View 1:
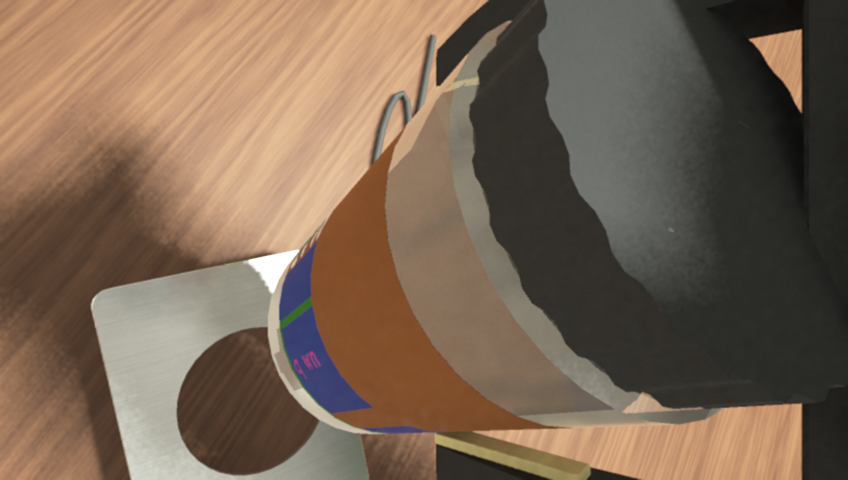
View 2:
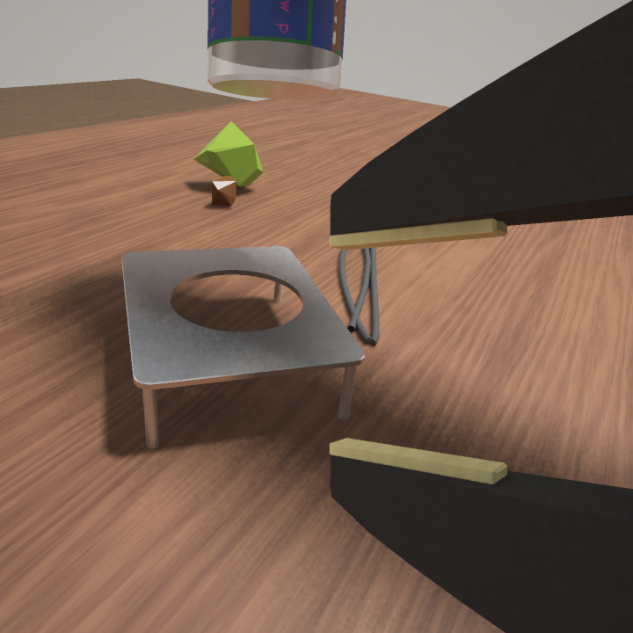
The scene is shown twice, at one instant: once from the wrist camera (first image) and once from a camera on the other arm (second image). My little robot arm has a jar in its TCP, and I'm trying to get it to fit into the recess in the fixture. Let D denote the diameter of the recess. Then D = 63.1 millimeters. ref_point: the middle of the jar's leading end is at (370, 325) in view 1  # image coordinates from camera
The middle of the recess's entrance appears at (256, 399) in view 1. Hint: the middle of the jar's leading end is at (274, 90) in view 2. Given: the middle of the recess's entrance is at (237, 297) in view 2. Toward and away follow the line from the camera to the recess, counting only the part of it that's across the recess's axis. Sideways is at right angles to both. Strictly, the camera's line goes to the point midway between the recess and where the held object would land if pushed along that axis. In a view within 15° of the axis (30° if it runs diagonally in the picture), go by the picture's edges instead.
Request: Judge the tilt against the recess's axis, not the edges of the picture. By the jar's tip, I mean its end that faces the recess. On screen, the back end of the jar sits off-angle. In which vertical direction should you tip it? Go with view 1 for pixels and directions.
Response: Down

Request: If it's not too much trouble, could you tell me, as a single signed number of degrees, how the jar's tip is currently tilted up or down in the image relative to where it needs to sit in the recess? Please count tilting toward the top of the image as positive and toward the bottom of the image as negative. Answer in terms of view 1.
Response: -13°

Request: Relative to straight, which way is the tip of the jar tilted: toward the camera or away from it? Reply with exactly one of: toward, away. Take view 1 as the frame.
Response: away

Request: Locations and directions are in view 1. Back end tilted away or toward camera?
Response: toward

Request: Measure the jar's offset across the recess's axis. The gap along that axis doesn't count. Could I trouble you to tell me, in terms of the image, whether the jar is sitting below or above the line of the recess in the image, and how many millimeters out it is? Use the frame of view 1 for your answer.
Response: Above, 40 mm

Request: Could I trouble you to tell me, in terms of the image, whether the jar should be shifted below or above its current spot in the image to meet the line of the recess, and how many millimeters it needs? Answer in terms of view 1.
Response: Below, 40 mm
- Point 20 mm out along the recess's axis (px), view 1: (267, 410)
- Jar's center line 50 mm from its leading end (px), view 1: (458, 281)
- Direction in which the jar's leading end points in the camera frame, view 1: [-0.48, 0.33, 0.81]
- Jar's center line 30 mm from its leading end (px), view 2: (277, 20)
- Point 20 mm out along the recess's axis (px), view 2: (238, 259)
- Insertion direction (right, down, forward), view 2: [-0.10, 0.87, 0.49]
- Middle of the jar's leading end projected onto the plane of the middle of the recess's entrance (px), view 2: (264, 265)
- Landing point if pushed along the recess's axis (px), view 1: (289, 310)

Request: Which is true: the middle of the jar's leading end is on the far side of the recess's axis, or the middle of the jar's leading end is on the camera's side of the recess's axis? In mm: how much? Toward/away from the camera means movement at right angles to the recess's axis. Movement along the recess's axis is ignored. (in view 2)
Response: Far side, 39 mm

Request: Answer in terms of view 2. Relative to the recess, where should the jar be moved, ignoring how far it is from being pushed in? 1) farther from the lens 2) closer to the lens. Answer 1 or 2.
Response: 2

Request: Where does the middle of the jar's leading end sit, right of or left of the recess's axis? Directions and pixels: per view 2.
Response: Right

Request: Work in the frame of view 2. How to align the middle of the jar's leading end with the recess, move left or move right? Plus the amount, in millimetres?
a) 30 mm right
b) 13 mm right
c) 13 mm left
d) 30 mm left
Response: c
